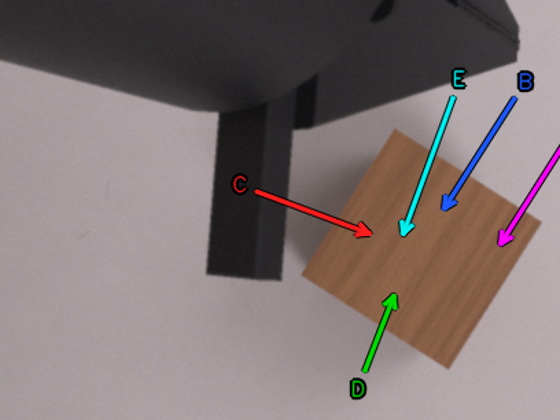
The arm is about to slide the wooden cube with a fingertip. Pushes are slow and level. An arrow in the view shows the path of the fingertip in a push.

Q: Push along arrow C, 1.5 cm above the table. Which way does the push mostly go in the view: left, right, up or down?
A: right

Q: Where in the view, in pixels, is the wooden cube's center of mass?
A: (413, 249)

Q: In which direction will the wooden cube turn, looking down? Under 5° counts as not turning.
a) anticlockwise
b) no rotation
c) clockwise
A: b
